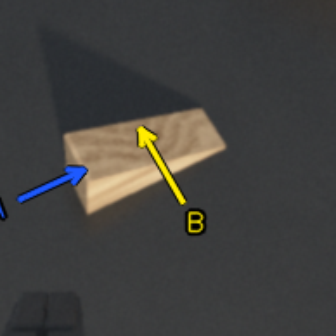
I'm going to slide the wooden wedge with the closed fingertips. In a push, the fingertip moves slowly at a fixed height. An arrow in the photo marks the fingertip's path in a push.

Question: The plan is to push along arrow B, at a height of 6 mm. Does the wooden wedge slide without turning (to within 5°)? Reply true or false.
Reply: false

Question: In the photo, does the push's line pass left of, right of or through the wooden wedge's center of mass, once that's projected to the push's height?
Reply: Right of it

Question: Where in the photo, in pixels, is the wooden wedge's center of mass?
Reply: [128, 157]

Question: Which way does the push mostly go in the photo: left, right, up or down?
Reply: up

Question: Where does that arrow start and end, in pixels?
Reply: From [182, 201] to [141, 129]
